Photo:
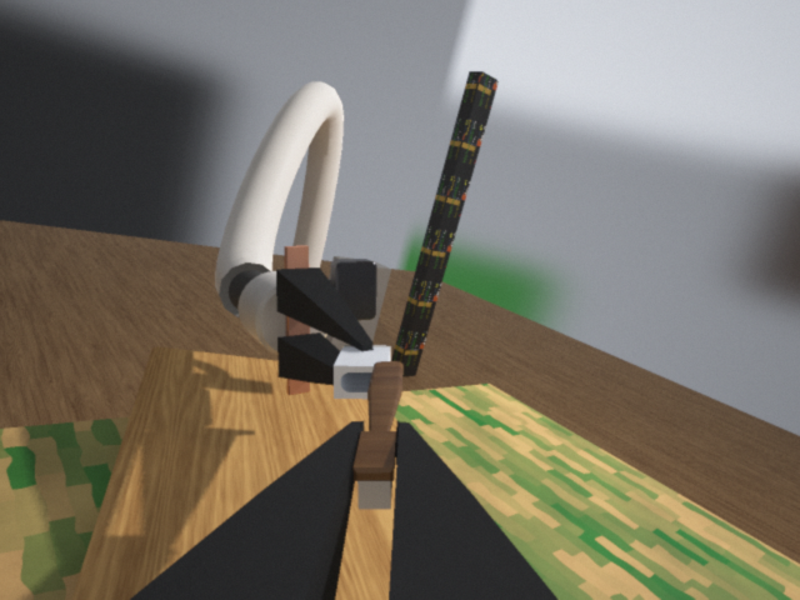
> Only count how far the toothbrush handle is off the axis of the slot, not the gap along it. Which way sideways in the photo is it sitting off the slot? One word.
right
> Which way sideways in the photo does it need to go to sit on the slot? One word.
left
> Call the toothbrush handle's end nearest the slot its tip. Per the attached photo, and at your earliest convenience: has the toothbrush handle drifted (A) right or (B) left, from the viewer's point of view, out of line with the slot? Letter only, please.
A
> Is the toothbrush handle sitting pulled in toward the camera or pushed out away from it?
Pulled in toward the camera, 14.9 mm.
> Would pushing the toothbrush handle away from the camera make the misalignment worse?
No
